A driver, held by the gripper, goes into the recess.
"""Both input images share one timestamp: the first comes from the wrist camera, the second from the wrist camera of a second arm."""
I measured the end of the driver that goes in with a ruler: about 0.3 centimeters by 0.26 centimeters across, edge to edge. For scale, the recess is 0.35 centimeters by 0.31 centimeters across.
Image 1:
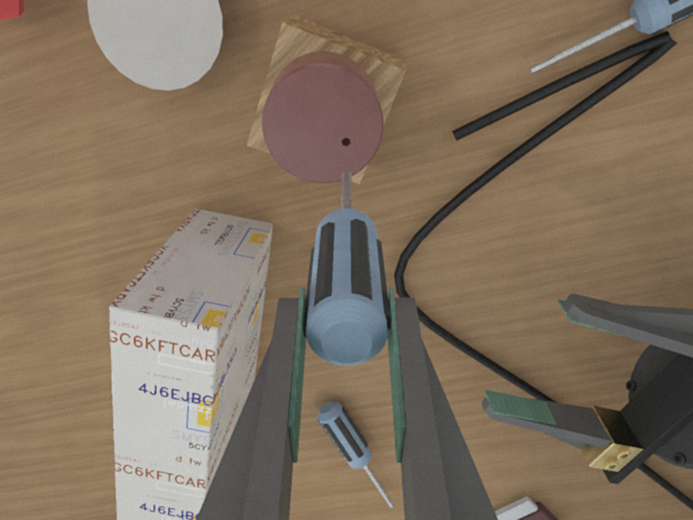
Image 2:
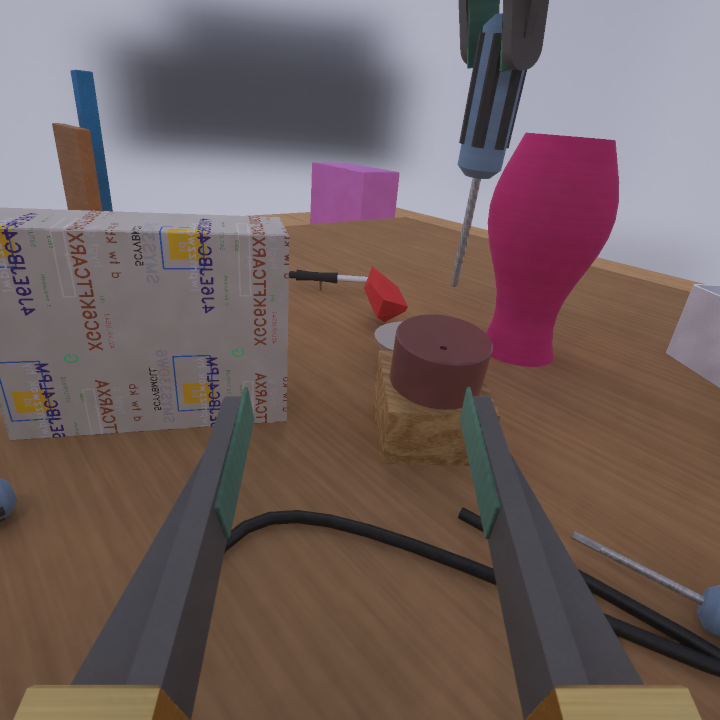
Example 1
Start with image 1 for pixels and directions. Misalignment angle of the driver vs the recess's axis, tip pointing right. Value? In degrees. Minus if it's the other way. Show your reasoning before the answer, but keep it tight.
Tip at [346, 173]
50 mm back along its center line: [346, 246]
If it were straight, that would be at [351, 249]
The difference has a component of 4.6 px left
At about 4.16 px/mm, that's 4.6 / 4.16 = 1.1 mm
Its tail end leans asin(1.1 / 50) = 1° that way, so its tip points right
Final answer: 1

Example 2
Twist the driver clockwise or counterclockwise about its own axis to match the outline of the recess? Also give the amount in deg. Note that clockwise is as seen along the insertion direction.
Unclear from this view: somewhere between 31° clockwise and 2° clockwise. A closer look or another angle would help.

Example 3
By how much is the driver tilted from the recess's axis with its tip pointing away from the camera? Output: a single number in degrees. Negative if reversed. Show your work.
If it were straight, the driver would be seen about 21° from end-on
It's seen about 20° from end-on
Its tail end leans 21 - 20 = 1° closer to the camera, so its tip points farther from the camera
Final answer: 1

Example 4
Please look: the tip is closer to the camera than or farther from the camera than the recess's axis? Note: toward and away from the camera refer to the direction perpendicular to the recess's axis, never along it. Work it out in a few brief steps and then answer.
Image 1: tip at [346, 173], recess at [346, 142]
Image 2: tip at [454, 285], recess at [443, 348]
Let g be the gap along the axis, d the offset away from image 1's camera, and s the offset to the right in image 1
s ≈ -0.6 mm
In image 1 it looks 9.9 mm out along the axis: 0.31 g + 0.95 d = 9.9
In image 2 it looks 25.1 mm out along the axis: 0.86 g - 0.33 d - 0.38 s = 25.1
Solving: g = 29.3 mm, d = 0.9 mm
Final answer: Farther
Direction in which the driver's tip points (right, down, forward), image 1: [0.00, -0.48, 0.88]
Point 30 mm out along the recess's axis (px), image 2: [457, 284]
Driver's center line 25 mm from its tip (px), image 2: [467, 223]
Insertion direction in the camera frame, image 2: [-0.08, 0.83, 0.55]
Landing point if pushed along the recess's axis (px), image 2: [441, 347]
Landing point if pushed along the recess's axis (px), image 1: [344, 144]
